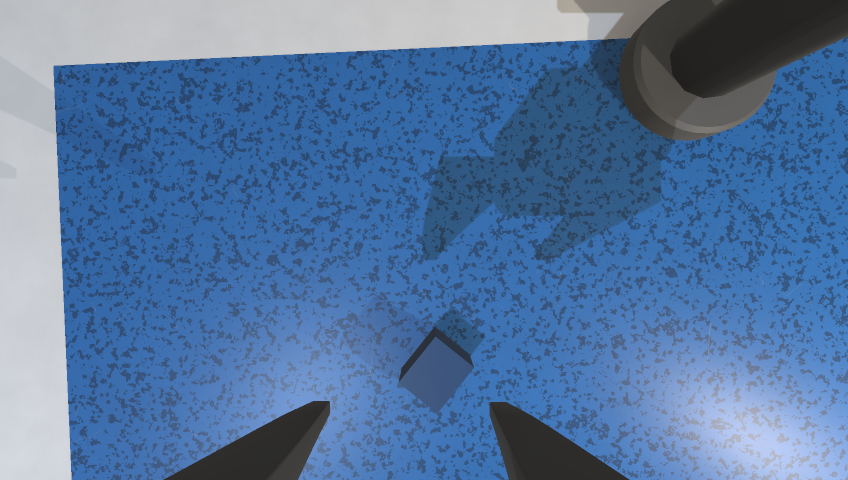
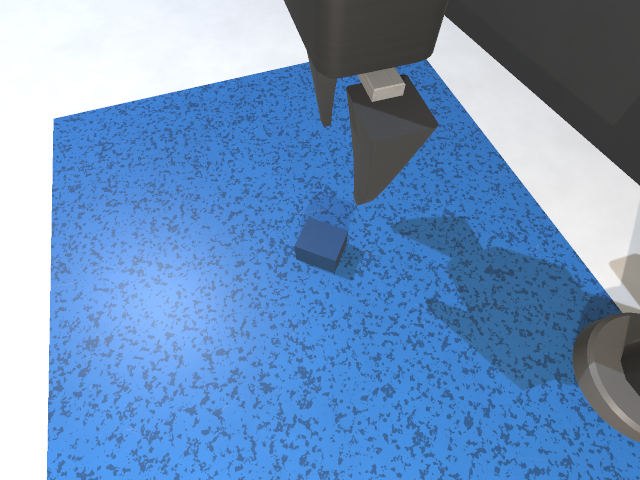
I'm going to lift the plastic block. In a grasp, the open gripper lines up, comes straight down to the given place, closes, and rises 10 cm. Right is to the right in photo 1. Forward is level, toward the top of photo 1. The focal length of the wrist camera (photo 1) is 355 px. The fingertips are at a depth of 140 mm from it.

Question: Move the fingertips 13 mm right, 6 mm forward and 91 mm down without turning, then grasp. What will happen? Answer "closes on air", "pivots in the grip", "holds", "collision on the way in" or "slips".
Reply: slips

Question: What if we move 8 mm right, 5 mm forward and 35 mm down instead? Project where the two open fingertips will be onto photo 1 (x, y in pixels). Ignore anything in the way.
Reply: (366, 363) and (494, 364)

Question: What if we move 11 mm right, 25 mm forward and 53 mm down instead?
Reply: (377, 314) and (492, 314)
